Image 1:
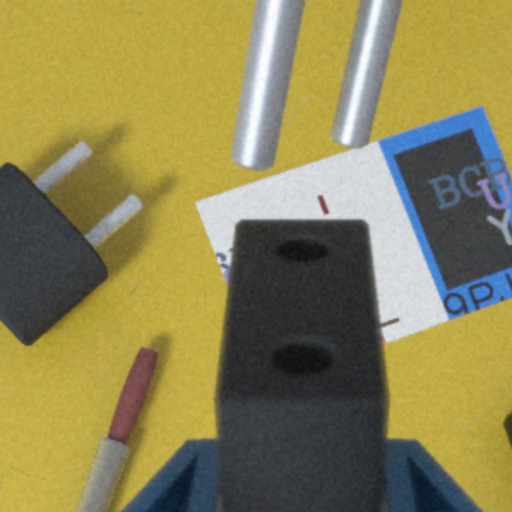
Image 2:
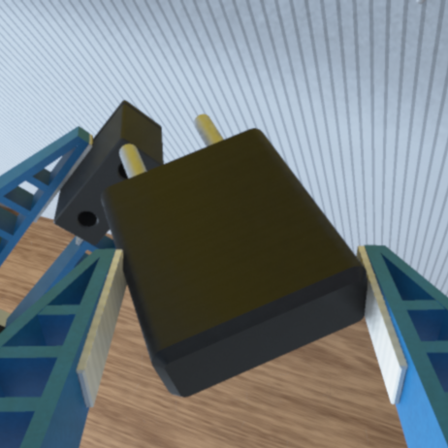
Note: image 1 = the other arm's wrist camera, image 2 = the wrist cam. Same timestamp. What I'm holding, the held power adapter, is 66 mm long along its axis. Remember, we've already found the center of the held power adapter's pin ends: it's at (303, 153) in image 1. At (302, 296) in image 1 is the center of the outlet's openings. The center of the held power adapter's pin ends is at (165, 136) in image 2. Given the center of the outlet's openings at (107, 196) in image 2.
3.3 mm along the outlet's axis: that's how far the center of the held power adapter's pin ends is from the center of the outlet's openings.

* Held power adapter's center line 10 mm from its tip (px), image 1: (324, 52)
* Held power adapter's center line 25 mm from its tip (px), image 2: (195, 196)
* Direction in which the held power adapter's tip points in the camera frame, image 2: [-0.34, -0.68, 0.65]
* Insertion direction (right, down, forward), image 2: [-0.12, -0.67, 0.74]
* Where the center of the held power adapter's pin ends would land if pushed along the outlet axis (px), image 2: (164, 129)
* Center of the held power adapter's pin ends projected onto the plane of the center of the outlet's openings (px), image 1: (303, 184)

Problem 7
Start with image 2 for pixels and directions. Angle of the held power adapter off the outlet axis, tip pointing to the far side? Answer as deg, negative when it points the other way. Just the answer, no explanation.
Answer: -2

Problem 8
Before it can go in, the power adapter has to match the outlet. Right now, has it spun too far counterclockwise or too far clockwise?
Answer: clockwise

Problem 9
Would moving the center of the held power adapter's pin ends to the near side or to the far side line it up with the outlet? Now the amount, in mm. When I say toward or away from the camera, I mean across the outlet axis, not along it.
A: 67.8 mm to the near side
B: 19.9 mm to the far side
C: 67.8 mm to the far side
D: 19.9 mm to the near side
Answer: B

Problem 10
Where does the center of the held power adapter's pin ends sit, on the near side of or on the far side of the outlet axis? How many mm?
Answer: 19.9 mm to the near side

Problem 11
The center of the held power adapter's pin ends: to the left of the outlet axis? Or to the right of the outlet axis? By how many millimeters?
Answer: 13.9 mm right

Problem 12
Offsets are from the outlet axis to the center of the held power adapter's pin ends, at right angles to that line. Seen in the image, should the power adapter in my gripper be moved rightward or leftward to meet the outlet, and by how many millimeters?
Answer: Leftward, 13.9 mm

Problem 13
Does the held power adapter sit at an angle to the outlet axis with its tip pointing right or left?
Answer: Left

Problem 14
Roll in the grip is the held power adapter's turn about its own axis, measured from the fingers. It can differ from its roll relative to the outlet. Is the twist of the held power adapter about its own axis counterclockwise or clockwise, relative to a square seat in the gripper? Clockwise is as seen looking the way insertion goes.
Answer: Counterclockwise

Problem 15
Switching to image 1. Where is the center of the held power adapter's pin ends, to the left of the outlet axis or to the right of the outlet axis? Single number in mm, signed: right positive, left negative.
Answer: 0.1
